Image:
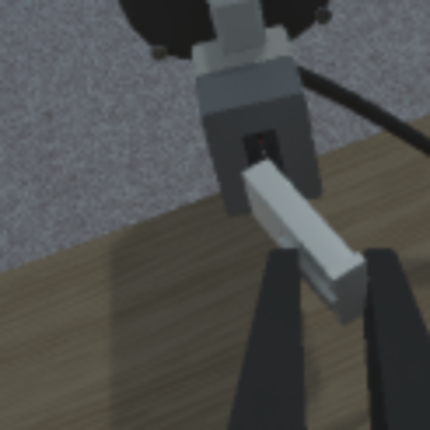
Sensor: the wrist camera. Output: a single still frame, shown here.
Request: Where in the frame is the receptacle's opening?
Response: (264,158)
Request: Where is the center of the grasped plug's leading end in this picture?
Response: (260,187)
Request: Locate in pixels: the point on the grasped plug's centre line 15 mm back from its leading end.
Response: (305,239)
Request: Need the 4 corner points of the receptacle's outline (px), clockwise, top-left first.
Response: (242,135), (275,128), (286,179), (254,186)
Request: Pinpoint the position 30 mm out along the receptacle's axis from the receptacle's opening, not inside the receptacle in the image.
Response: (290,273)
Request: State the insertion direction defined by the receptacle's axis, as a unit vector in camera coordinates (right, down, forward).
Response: [-0.13, -0.61, 0.78]
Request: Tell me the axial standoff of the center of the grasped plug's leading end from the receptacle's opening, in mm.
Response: 9.6 mm
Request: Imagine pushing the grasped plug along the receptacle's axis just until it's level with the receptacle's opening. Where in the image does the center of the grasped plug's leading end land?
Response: (253,153)
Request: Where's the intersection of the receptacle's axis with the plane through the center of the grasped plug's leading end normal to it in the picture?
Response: (272,191)
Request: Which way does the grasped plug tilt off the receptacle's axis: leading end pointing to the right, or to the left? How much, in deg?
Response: left, 22 degrees
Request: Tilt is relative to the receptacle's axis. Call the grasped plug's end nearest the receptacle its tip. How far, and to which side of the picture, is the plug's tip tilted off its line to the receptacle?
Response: 22° to the left
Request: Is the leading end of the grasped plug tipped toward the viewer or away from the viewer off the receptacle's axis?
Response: toward
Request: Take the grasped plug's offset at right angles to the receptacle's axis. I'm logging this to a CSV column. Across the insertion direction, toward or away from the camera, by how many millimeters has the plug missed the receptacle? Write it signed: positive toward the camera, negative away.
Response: 1.6
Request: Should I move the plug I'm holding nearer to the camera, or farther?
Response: I should move it farther.
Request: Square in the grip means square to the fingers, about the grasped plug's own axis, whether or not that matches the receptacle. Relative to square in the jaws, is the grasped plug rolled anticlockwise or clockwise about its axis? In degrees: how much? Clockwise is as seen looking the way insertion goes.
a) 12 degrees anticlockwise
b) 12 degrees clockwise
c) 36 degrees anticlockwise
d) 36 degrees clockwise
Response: a
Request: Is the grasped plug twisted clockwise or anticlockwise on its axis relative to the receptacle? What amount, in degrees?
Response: anticlockwise, 2 degrees
